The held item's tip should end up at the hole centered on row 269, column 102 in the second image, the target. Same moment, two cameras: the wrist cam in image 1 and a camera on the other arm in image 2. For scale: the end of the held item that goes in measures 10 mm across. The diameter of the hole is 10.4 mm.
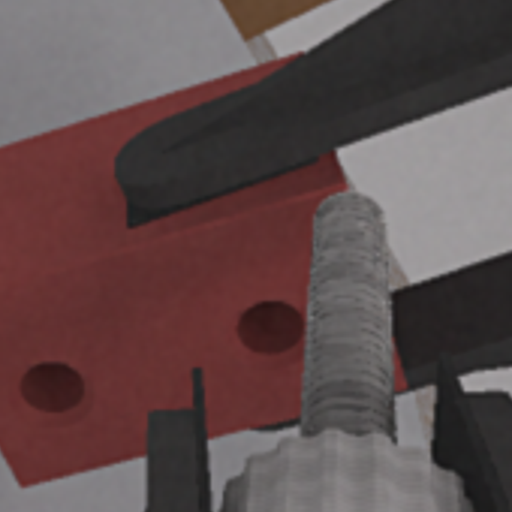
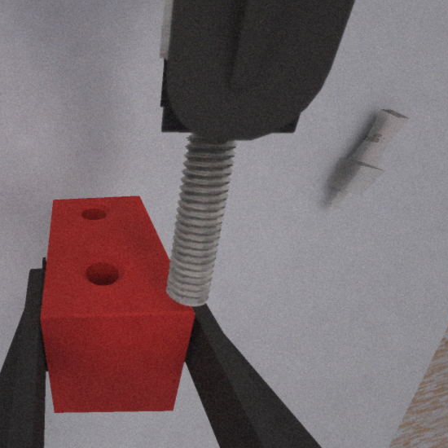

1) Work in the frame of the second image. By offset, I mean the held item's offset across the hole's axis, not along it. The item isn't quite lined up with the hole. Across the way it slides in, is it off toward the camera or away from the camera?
toward

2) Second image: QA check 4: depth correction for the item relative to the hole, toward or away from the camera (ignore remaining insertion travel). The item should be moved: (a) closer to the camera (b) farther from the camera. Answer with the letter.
b

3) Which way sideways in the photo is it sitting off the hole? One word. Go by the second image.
right

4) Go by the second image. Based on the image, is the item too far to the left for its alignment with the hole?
No

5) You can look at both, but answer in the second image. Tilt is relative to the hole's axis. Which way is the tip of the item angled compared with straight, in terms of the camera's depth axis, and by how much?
Toward the camera, 10°

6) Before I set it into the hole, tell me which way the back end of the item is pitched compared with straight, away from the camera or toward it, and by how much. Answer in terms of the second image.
Away from the camera by 10°
